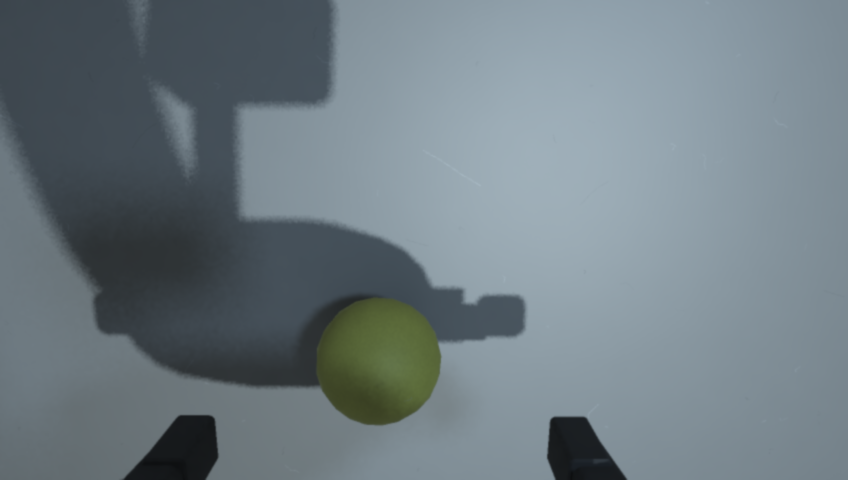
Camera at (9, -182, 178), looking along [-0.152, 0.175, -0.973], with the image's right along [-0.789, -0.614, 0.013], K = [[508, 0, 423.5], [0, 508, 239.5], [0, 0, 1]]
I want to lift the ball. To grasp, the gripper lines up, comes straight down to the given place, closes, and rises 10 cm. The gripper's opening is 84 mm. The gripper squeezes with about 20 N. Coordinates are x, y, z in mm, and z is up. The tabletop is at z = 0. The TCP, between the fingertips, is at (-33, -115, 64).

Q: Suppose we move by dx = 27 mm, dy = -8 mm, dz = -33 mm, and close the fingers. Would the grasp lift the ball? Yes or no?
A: No

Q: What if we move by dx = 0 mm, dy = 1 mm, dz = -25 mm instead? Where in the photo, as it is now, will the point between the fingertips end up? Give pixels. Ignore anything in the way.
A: (386, 388)

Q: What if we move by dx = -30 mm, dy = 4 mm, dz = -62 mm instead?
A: (449, 389)
